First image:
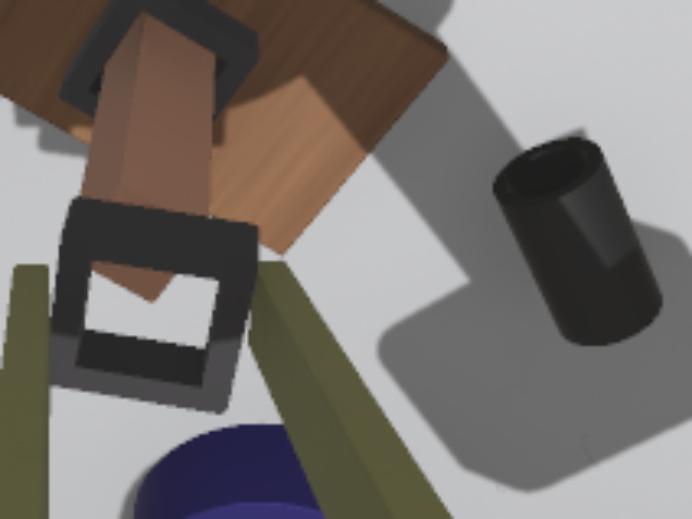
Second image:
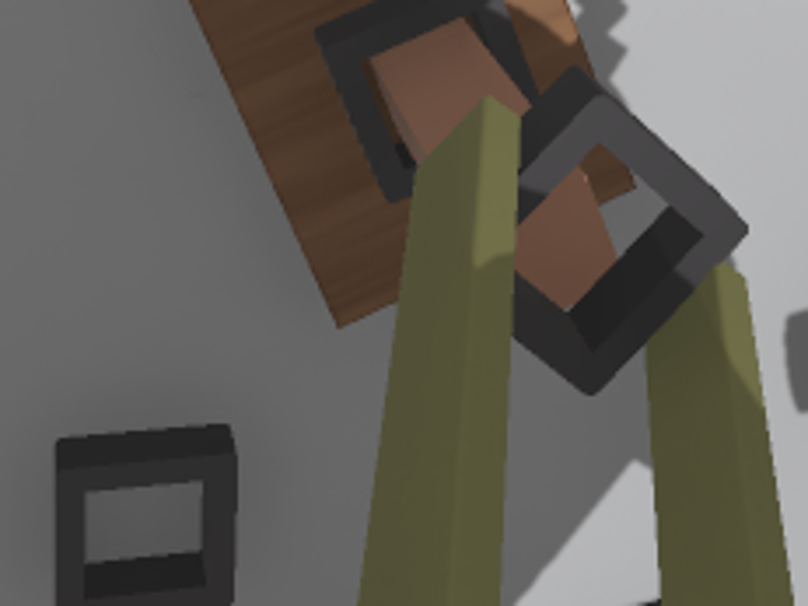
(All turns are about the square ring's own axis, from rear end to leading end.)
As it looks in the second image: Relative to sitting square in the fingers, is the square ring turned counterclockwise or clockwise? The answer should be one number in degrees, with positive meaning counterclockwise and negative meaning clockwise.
-6
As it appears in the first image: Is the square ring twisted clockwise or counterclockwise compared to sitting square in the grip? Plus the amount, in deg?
6° clockwise
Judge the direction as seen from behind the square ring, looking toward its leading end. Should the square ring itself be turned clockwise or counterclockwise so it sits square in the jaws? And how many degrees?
6° counterclockwise
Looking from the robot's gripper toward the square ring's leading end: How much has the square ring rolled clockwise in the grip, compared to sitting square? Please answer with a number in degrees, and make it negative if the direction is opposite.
6
